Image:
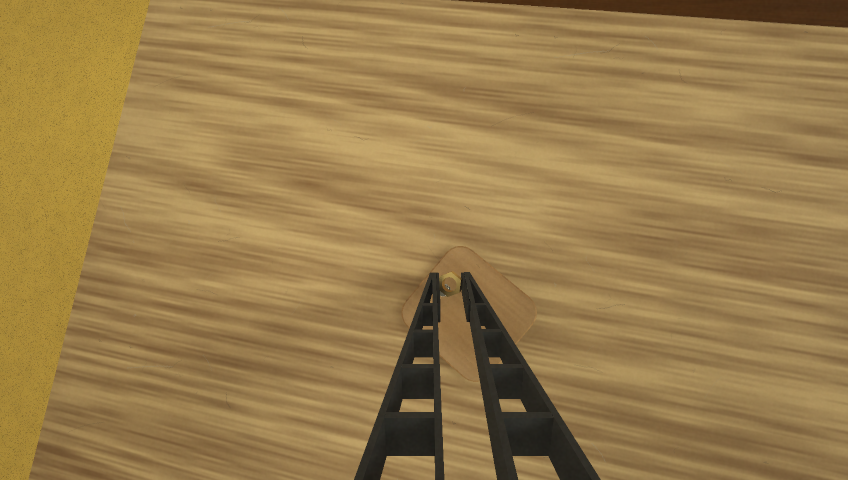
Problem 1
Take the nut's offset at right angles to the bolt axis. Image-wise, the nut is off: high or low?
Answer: High
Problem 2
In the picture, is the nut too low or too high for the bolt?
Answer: It's too high in the picture.
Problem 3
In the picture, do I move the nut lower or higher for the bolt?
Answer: Move it lower in the picture.
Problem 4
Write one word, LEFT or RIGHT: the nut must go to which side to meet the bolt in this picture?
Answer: LEFT
